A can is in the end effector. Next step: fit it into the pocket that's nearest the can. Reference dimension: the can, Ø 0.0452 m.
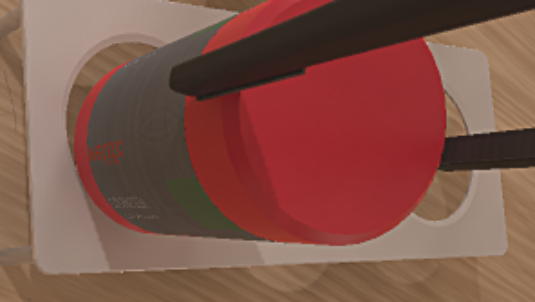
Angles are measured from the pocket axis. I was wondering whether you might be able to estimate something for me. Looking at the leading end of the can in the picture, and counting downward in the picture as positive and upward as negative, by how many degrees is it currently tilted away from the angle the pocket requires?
-2°
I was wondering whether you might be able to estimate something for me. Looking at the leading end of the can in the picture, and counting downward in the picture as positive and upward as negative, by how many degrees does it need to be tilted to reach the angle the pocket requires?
+2°
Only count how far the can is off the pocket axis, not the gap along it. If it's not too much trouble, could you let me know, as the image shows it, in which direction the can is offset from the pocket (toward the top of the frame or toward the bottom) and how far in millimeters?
Toward the bottom of the frame, 4.4 mm
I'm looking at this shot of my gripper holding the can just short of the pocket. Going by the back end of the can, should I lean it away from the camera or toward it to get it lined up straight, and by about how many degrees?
Away from the camera, 14°
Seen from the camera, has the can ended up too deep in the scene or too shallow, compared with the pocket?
Too shallow
